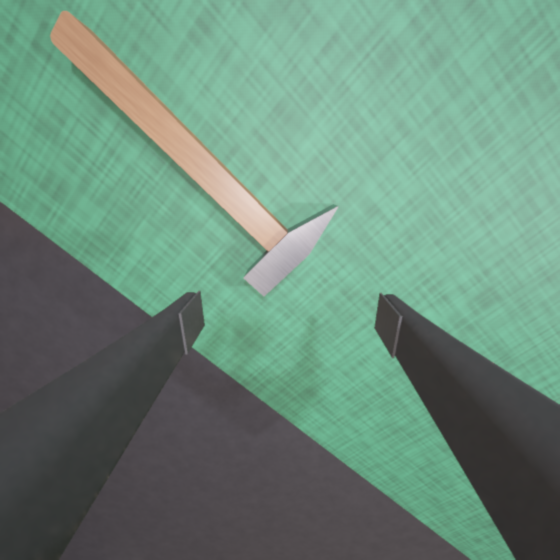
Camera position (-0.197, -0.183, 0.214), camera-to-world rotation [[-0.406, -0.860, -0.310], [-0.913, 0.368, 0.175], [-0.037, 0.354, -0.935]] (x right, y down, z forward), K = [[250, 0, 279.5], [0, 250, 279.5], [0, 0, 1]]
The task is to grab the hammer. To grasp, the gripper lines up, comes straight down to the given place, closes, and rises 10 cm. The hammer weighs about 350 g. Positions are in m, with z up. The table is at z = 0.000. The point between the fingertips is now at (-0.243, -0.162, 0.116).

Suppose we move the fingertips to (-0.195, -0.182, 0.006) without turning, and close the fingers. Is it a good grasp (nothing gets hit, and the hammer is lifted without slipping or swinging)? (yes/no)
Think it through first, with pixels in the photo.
Open fingertips: (238, 184) and (336, 184)
Their height above the table: 0.006 m
Way in: a finger hits the hammer at (235, 180).
Answer: no

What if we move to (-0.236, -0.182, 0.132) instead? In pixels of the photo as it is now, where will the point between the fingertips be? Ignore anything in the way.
(332, 295)

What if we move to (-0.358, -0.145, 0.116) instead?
(338, 479)

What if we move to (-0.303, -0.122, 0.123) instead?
(262, 438)

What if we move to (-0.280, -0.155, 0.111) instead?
(303, 369)

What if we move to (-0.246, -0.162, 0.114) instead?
(290, 312)

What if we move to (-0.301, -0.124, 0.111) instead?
(266, 414)

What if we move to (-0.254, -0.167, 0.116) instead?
(308, 325)

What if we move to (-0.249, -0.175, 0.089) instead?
(314, 286)
